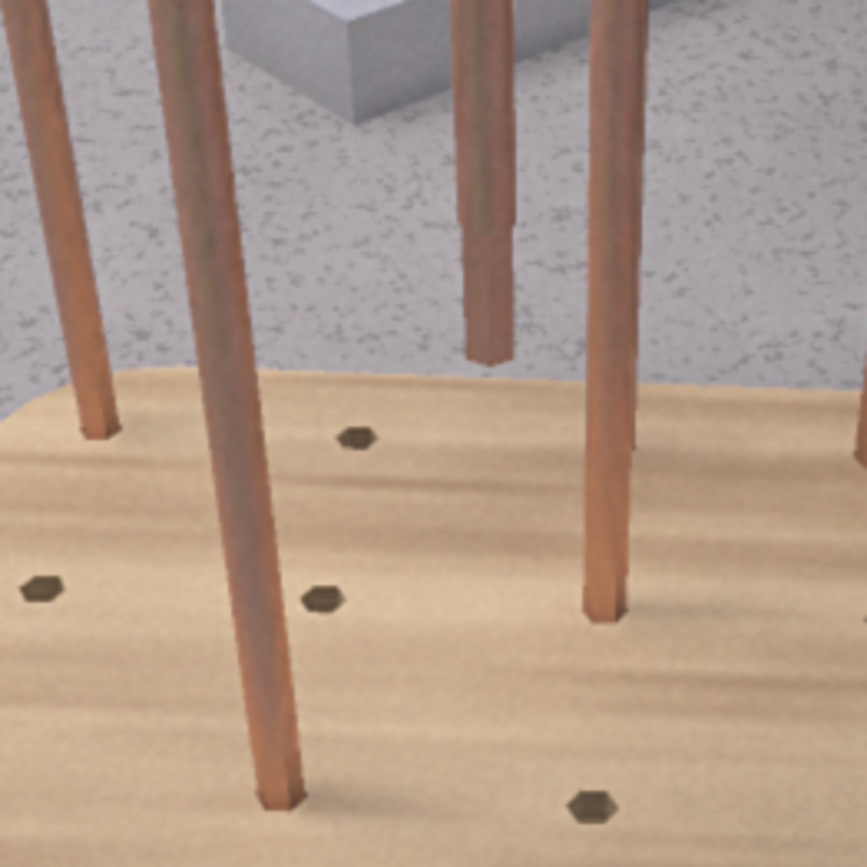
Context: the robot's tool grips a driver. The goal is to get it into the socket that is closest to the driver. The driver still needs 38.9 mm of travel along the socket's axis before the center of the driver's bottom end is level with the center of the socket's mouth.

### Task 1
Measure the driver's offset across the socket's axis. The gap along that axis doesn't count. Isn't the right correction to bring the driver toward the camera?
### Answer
Yes
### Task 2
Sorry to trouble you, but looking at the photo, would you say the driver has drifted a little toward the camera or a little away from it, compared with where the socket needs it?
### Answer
away
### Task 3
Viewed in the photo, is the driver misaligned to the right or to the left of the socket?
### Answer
Left
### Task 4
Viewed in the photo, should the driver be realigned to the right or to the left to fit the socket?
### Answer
Right
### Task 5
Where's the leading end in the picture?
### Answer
(490, 353)
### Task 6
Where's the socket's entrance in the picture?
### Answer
(592, 807)
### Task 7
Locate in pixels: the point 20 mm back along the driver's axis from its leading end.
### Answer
(483, 70)
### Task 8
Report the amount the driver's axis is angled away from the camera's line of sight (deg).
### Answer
56.8°
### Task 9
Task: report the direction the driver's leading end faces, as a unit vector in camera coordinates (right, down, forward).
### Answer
[-0.01, 0.72, 0.70]
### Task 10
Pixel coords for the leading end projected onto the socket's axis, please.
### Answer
(600, 389)
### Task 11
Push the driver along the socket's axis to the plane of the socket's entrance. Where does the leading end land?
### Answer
(500, 770)
